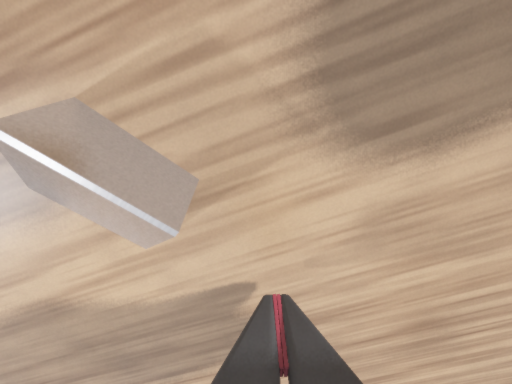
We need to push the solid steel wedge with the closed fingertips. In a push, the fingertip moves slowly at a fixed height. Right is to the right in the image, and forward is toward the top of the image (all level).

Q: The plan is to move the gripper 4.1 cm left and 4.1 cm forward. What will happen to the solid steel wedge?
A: It slides along with almost no turn.

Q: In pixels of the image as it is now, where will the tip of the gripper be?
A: (156, 216)

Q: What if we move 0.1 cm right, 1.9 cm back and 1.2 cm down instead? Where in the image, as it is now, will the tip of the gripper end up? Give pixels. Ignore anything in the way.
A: (273, 302)
